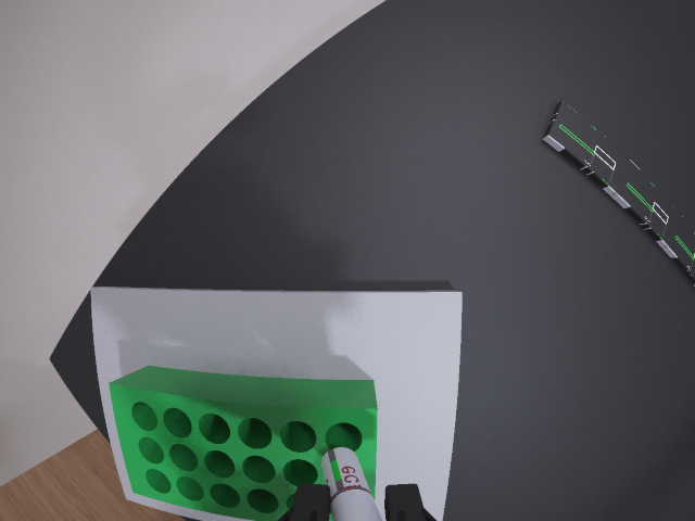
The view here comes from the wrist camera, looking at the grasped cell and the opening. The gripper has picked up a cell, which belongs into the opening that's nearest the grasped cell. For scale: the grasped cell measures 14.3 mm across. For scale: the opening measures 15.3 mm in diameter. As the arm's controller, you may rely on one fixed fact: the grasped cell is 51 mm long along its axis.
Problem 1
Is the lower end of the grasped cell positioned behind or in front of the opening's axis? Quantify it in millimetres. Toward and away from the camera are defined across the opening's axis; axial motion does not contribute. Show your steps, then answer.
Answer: Leading end at (339, 461), opening at (343, 438)
Gap along the axis ≈ 9.3 mm
Pushed straight in, it lands at (340, 450)
Its miss has a component of 11.7 px away from the viewer
Scale that way ≈ 2.03 px/mm
Offset = 11.7 / 2.03 = 5.8 mm
Answer: Behind, 5.8 mm

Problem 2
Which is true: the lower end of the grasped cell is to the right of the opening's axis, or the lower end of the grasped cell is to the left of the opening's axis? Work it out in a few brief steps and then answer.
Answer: Leading end at (339, 461), opening at (343, 438)
Gap along the axis ≈ 9.3 mm
Pushed straight in, it lands at (340, 450)
Its miss has a component of 1.8 px to the left
Scale that way ≈ 2.43 px/mm
Offset = 1.8 / 2.43 = 0.7 mm
Answer: Left

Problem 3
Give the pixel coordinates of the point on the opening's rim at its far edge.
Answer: (342, 454)

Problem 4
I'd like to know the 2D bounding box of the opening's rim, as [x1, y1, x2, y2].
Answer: [325, 422, 362, 454]

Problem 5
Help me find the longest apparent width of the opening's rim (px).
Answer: 37 px

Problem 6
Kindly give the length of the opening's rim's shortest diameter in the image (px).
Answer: 31 px

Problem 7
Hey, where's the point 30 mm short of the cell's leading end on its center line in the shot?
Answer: (354, 510)
